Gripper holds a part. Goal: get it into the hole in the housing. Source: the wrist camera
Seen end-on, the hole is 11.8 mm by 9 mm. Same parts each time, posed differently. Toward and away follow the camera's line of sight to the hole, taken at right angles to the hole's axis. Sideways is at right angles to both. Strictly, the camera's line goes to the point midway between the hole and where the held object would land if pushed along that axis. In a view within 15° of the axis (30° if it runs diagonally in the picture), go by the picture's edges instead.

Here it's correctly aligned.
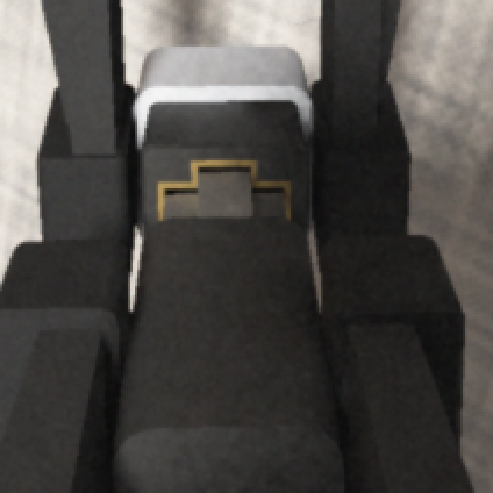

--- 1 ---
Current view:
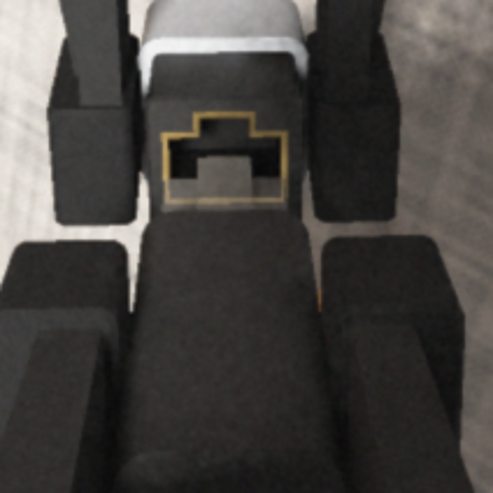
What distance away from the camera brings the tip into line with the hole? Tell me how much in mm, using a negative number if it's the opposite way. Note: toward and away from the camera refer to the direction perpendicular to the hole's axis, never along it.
0.1
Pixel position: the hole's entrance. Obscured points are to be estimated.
[224, 167]
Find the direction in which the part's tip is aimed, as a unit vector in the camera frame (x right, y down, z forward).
[-0.01, -0.36, 0.93]

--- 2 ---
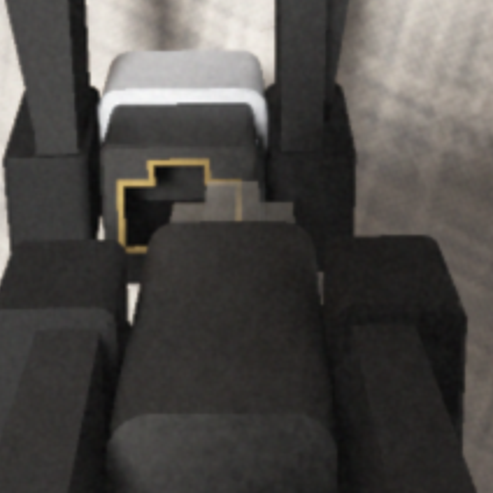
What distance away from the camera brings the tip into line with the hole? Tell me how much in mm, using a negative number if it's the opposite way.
1.8
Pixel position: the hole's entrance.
[180, 215]
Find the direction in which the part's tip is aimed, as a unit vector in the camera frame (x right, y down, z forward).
[0.01, -0.27, 0.96]

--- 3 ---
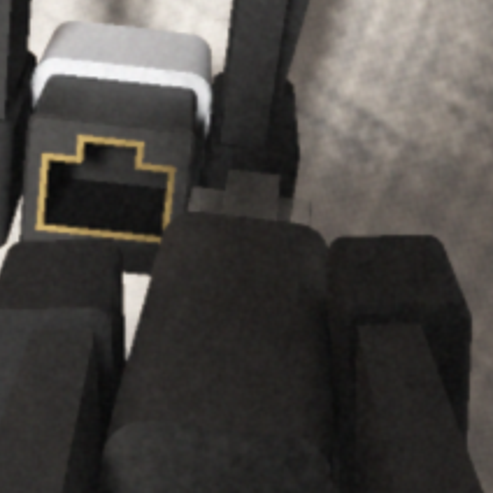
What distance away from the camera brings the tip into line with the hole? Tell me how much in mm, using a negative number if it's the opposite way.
-1.2
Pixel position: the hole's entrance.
[105, 198]
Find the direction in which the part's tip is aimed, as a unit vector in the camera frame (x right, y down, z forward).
[0.05, -0.30, 0.95]

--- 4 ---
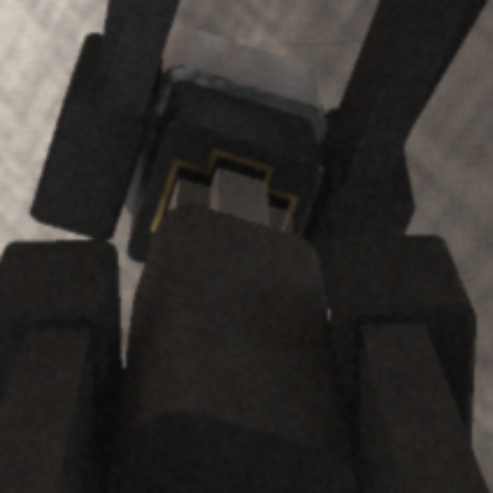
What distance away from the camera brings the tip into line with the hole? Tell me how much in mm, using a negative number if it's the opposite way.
0.0
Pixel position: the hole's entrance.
[224, 213]
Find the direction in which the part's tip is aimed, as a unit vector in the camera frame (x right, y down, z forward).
[-0.01, -0.30, 0.95]

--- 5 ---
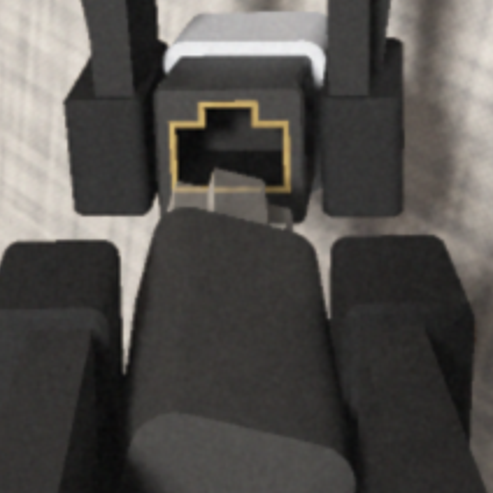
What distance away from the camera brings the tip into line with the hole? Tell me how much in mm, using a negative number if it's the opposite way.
-1.4
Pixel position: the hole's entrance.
[229, 157]
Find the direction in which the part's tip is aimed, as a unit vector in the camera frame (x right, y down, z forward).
[-0.01, -0.30, 0.95]

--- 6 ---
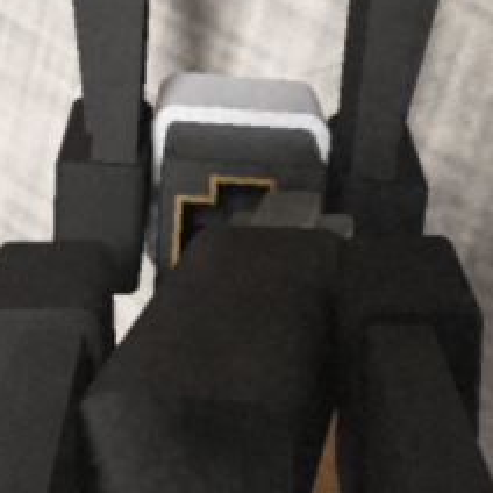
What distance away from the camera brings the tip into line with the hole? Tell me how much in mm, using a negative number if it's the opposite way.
-1.0
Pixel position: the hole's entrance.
[239, 237]
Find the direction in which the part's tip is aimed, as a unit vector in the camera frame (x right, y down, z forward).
[0.18, -0.23, 0.96]

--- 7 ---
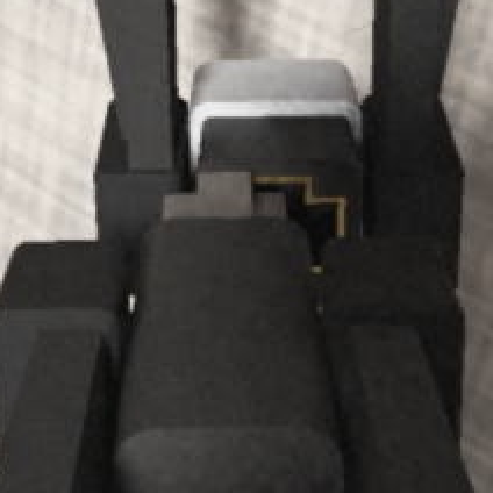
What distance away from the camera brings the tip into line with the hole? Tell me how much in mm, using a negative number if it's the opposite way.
2.1
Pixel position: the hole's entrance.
[279, 235]
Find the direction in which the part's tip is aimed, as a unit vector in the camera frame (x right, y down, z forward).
[-0.01, -0.30, 0.95]
